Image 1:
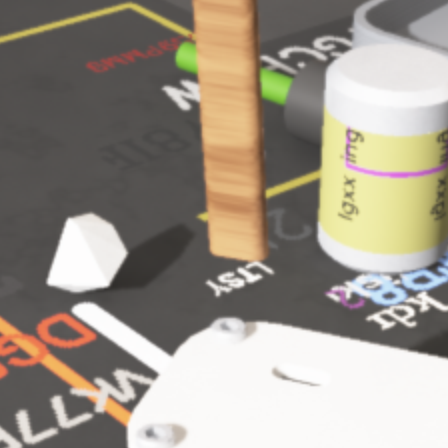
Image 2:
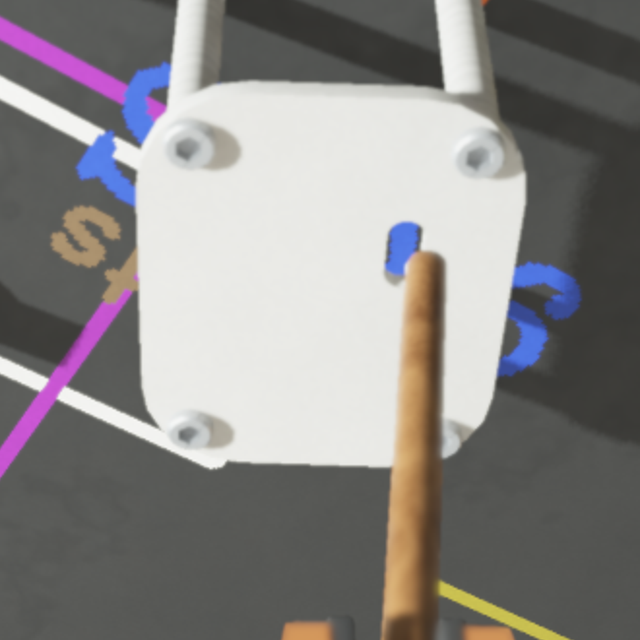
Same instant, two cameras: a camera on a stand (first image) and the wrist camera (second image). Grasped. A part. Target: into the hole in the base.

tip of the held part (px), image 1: [239, 251]
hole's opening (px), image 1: [300, 375]
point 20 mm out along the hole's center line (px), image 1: [305, 253]
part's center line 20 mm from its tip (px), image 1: [232, 123]
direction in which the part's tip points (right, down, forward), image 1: [0.00, 0.78, 0.63]
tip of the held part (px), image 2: [424, 287]
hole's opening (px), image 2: [404, 254]
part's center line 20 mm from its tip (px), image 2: [418, 423]
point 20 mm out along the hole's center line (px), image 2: [412, 378]
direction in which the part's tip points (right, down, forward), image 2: [0.11, -0.68, 0.73]
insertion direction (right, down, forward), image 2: [0.03, -0.71, 0.70]
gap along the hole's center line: 0.018 m
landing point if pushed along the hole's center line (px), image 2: [415, 177]
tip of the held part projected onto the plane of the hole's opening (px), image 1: [237, 360]

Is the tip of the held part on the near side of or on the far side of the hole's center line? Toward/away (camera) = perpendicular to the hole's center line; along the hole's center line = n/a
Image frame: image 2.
near side

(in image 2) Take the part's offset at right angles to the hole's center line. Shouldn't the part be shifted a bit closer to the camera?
No

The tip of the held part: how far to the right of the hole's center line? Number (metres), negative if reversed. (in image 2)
+0.002

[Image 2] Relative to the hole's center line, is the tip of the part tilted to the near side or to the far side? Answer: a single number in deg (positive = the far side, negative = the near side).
+3

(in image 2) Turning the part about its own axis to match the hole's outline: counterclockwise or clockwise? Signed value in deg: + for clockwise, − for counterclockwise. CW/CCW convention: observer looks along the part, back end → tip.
-1
